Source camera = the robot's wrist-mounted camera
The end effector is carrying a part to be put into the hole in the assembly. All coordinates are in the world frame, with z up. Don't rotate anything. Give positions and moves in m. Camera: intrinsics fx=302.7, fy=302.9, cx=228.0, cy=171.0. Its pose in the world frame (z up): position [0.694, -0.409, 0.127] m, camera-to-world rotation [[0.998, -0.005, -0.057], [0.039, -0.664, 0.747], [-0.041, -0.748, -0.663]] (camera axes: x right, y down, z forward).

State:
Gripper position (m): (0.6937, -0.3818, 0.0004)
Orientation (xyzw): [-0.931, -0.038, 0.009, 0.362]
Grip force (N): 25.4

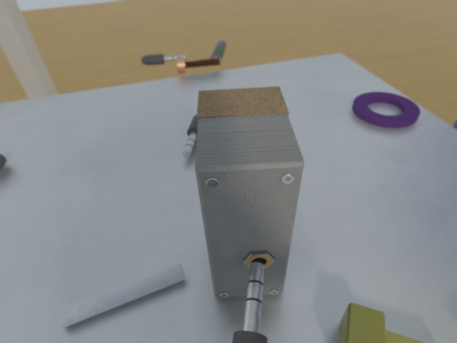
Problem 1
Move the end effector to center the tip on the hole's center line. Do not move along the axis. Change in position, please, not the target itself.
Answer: (0.0009, 0.0001, -0.0010)
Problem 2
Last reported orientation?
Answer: [-0.931, -0.038, 0.009, 0.362]
